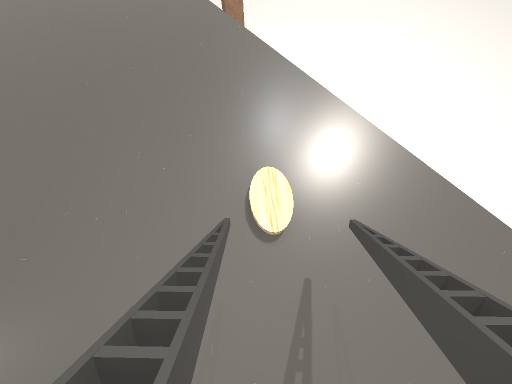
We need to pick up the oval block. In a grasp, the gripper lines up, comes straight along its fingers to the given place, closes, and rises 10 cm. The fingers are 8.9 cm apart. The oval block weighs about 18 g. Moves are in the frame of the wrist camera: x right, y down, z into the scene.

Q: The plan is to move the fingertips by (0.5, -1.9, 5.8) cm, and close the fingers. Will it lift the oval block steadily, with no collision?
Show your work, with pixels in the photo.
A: Open fingertips: (242, 195) and (329, 196)
Their height above the table: 0.9 cm
Way in: clear.
The fingers overlap it by 0.7 cm from their tips.
Width at the pads: 4.3 cm
Once gripped, the pads press on it head-on.
Weight: about 18 g
Center of mass: (270, 199)
The pads can hold that.
Answer: Yes.

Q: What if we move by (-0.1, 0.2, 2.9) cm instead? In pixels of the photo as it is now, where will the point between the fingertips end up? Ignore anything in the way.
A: (282, 219)

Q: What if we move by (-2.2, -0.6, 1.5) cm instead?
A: (259, 212)

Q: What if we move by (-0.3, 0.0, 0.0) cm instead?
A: (285, 222)

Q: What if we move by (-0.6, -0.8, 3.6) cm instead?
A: (276, 208)

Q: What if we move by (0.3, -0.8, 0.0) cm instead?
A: (293, 212)

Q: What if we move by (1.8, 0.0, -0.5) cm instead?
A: (315, 223)

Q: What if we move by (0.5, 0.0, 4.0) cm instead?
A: (287, 216)
